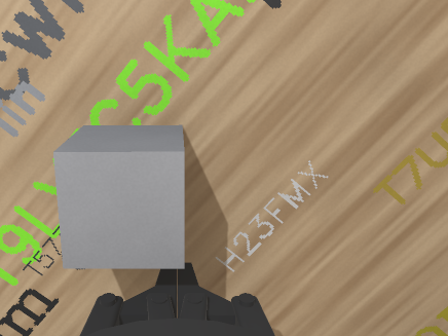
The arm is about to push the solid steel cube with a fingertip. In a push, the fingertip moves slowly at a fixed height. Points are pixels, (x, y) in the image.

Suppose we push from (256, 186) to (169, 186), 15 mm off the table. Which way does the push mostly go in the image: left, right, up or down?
left

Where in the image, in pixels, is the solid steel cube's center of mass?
(128, 189)

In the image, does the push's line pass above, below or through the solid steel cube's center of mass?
Through it

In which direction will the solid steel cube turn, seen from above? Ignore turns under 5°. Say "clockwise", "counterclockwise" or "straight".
straight
